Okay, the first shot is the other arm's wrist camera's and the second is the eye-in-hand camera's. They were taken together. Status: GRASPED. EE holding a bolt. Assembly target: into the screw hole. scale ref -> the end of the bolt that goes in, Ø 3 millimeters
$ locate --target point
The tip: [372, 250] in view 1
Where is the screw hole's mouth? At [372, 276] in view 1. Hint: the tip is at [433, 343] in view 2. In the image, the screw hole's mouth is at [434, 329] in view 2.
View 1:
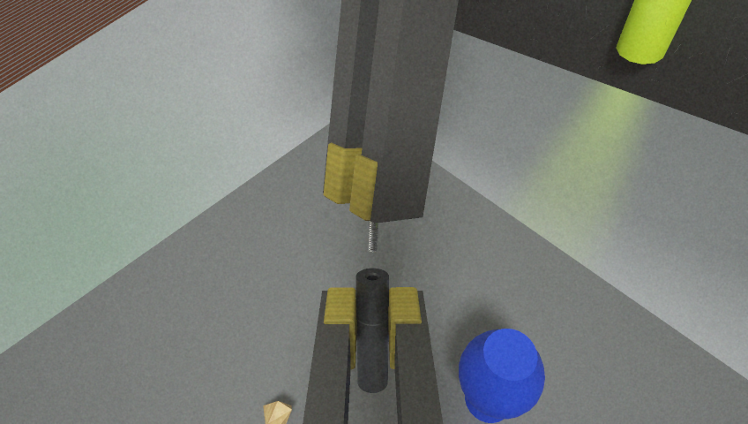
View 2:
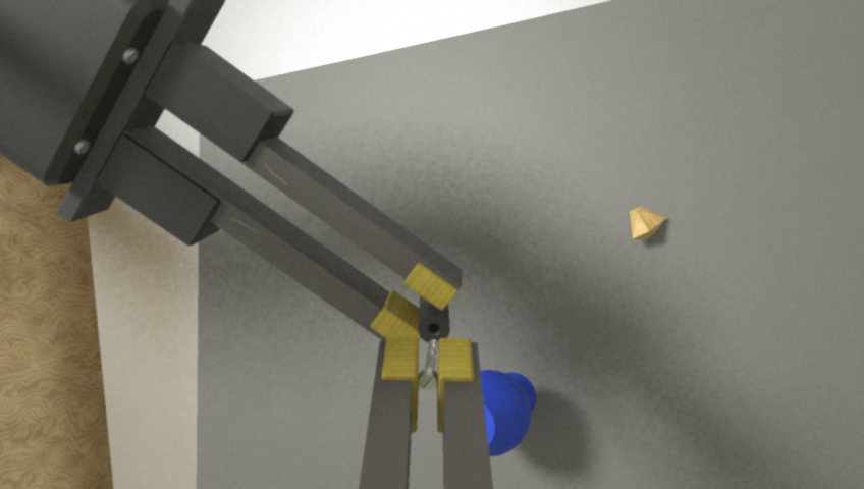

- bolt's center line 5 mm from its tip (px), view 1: [373, 236]
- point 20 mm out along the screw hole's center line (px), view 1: [372, 220]
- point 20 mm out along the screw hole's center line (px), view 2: [434, 359]
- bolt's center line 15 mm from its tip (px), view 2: [430, 367]
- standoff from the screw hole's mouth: 9.6 mm
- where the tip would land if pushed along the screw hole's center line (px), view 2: [433, 329]
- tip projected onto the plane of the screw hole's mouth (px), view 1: [372, 276]
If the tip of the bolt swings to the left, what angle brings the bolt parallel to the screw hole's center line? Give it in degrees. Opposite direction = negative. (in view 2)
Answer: +4
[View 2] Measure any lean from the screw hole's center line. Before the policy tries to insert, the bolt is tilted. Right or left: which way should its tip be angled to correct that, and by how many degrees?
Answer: Left, 4 degrees
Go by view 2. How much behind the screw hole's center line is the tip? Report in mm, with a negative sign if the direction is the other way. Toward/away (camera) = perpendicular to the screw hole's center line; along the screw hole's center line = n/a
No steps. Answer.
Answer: +0.1
